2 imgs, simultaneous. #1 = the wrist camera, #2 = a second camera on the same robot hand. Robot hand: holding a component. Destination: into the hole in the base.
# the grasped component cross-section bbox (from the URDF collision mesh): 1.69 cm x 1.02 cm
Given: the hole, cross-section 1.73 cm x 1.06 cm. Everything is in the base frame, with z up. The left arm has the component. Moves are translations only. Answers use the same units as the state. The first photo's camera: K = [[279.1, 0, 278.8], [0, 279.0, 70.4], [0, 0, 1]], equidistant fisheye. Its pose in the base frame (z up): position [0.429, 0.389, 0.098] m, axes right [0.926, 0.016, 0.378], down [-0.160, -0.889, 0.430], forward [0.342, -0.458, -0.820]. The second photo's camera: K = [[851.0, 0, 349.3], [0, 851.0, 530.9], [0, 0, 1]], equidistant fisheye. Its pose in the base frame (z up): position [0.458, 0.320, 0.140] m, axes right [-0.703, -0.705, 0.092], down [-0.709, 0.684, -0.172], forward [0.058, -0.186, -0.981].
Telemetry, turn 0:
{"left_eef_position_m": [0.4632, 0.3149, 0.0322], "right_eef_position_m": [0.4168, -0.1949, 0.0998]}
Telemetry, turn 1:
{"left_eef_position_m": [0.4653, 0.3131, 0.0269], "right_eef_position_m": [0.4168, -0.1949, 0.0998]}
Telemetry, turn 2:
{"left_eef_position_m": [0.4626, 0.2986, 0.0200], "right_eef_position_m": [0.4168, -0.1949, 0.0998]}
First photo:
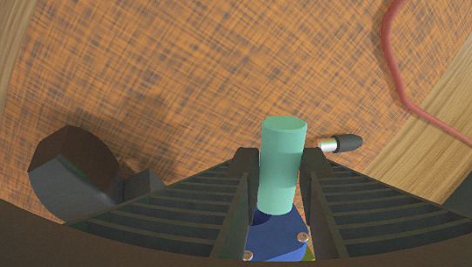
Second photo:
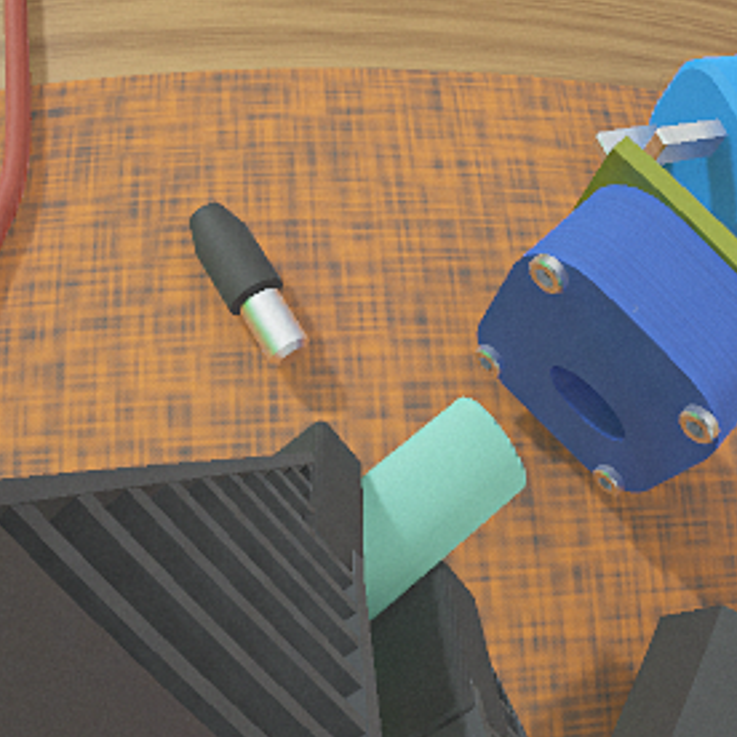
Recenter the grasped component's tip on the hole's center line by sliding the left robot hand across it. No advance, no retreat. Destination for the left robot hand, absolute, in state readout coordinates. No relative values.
[0.4562, 0.2986, 0.0097]
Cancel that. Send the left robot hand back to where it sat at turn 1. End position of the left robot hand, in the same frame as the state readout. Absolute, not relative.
[0.4653, 0.3131, 0.0269]
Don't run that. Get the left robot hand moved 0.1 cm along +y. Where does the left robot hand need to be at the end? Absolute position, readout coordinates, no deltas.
[0.4626, 0.2996, 0.0200]
